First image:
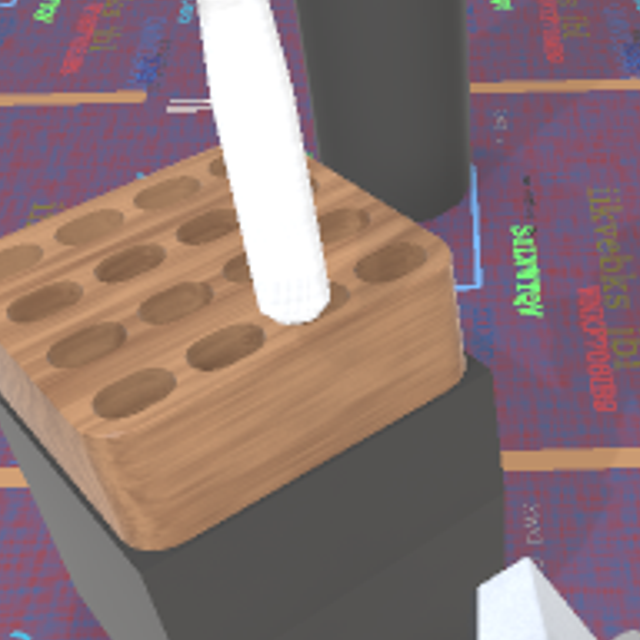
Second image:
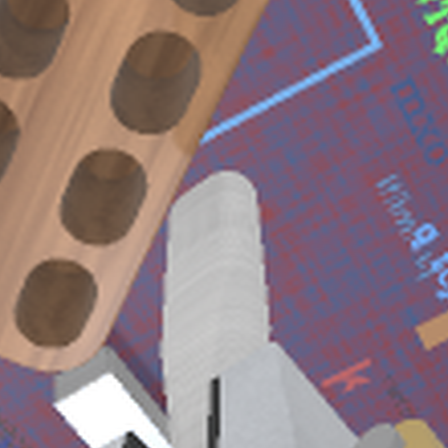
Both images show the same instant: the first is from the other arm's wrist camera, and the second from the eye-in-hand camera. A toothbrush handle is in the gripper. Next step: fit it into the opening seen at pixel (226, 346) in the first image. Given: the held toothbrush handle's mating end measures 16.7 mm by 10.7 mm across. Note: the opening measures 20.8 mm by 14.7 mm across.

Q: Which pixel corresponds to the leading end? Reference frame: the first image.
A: (297, 315)
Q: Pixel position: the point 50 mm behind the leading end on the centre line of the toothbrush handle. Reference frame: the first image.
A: (257, 118)
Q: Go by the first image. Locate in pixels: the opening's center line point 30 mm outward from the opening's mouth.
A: (195, 243)
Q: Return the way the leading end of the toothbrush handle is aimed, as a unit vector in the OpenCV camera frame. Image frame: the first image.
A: [0.06, 0.75, 0.66]
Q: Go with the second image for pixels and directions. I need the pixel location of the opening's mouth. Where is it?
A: (103, 197)
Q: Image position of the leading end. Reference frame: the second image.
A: (212, 200)
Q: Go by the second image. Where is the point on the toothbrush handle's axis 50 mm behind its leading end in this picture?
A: (215, 324)
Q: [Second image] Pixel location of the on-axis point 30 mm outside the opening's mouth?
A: (88, 265)
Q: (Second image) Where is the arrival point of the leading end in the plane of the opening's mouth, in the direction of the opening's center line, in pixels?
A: (213, 176)
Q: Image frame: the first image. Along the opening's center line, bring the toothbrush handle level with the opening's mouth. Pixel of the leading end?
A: (307, 354)
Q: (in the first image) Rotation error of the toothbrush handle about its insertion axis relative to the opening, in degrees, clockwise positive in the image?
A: +29.1
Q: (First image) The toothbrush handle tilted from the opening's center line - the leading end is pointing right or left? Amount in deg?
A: left, 1.6 degrees
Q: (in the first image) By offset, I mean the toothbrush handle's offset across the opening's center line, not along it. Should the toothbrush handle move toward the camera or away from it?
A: away
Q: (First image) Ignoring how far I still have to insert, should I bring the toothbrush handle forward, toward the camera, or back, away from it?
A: I should bring it back.
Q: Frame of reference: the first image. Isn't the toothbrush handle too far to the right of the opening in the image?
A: Yes
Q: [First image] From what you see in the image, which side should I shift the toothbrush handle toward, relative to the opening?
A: The left
